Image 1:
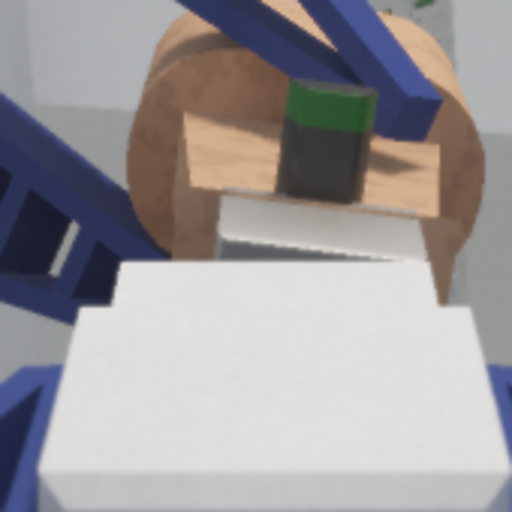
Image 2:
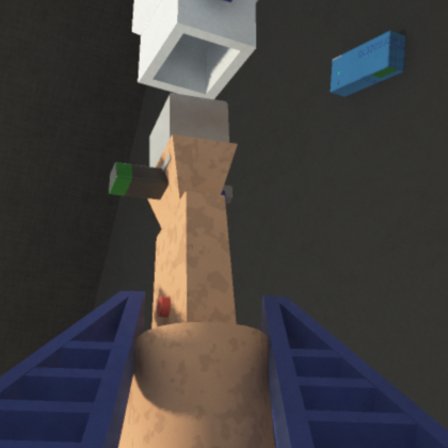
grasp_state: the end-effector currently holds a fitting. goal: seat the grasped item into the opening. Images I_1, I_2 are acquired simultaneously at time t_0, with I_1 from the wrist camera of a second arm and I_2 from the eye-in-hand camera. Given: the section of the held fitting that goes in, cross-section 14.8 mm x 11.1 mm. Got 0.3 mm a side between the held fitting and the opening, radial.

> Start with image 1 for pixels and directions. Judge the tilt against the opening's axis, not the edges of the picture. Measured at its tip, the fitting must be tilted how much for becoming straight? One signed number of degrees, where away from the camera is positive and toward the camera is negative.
+2°

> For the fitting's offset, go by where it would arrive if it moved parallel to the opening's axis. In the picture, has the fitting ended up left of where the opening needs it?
No

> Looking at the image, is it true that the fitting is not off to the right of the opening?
No

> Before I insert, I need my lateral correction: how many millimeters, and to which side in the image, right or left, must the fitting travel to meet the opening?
2.6 mm, left
